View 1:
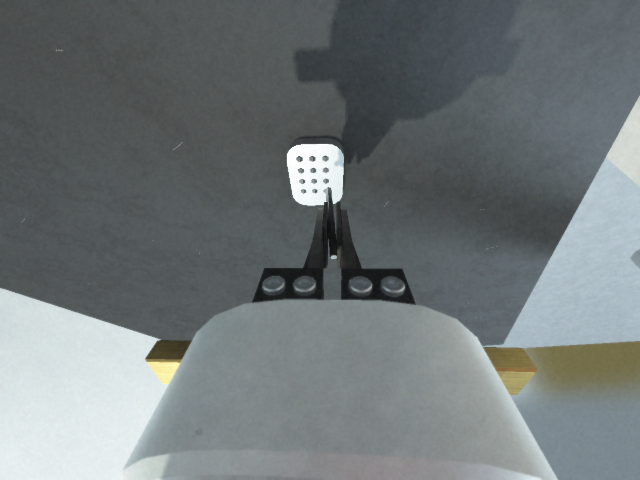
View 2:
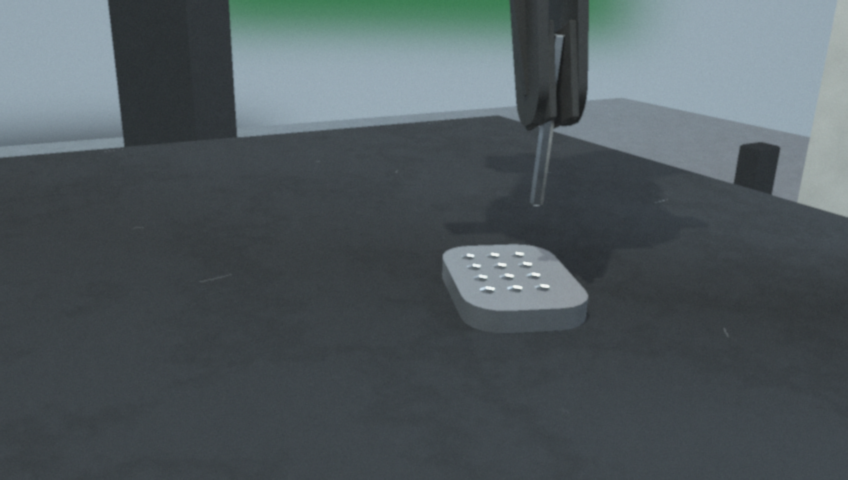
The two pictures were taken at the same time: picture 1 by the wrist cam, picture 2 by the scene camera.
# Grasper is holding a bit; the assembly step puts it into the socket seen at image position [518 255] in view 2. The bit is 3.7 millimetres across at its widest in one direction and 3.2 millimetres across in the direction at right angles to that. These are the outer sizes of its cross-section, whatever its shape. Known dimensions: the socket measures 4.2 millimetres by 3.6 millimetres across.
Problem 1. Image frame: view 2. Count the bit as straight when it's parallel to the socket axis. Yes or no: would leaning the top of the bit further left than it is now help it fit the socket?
yes
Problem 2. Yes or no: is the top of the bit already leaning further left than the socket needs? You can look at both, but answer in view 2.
no
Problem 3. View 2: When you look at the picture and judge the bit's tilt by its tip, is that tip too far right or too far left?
The tip is too far left.
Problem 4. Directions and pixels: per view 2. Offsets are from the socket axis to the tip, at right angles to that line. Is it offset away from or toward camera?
Toward
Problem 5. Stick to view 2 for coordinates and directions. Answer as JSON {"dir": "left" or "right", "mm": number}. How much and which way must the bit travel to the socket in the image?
{"dir": "left", "mm": 4.2}
